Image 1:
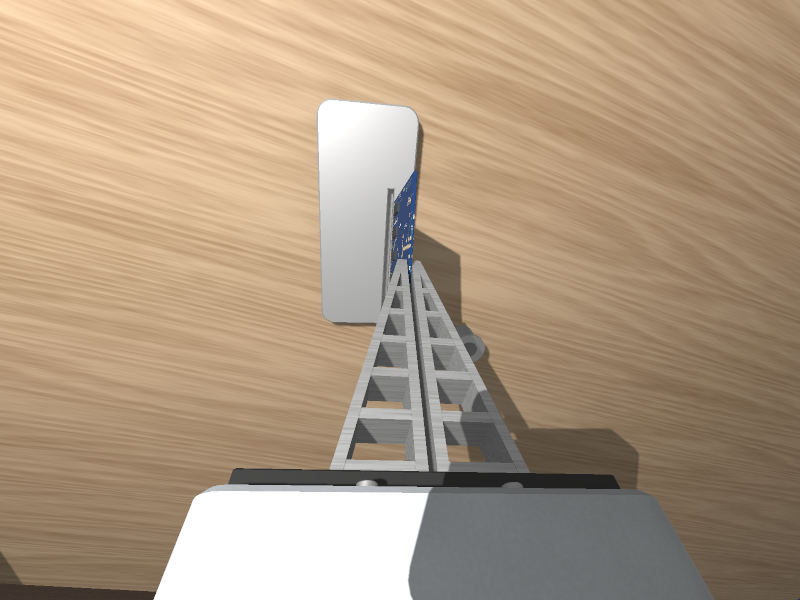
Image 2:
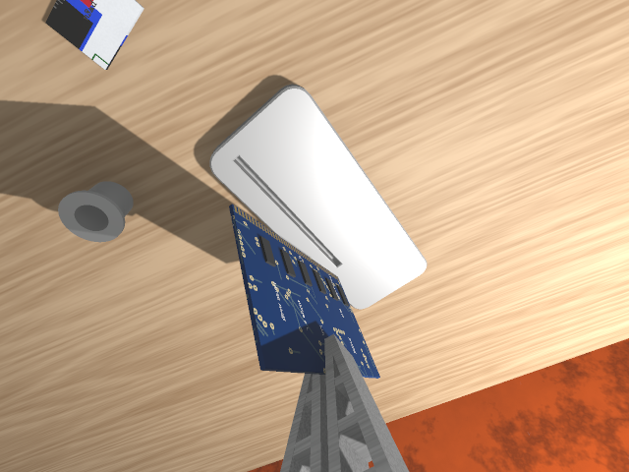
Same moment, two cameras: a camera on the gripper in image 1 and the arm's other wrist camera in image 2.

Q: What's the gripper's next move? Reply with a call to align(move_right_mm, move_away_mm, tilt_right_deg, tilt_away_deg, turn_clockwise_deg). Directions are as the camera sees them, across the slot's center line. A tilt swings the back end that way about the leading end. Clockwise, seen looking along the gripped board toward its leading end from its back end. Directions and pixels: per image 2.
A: align(1.2, 1.3, -9, -20, -2)

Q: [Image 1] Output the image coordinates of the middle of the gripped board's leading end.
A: [391, 274]

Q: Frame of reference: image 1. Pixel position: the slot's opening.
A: [387, 256]

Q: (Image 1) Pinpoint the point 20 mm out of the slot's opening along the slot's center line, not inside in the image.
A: [389, 265]

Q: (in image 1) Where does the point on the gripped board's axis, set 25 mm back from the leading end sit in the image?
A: [397, 273]

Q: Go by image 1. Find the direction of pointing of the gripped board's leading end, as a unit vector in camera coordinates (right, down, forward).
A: [-0.17, -0.06, 0.98]

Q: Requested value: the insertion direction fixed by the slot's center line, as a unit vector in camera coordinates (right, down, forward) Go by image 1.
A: [-0.10, -0.42, 0.90]

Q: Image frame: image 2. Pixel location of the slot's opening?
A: [294, 219]

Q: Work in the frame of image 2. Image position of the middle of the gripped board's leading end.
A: [296, 249]

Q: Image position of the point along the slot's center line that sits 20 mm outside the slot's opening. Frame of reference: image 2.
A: [297, 237]

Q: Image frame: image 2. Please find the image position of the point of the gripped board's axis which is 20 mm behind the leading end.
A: [308, 283]

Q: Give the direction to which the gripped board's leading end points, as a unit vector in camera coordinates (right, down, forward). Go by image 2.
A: [-0.31, -0.75, 0.58]

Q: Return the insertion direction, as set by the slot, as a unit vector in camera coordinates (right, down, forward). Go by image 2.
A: [-0.13, -0.53, 0.84]

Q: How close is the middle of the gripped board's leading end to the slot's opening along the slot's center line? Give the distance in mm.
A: 33.9 mm

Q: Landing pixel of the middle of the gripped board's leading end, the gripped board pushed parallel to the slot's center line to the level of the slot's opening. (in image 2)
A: [292, 217]

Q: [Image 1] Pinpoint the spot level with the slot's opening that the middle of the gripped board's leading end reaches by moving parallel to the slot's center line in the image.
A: [387, 258]

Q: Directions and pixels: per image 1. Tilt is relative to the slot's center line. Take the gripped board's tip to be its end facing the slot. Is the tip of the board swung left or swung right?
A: It's swung left.
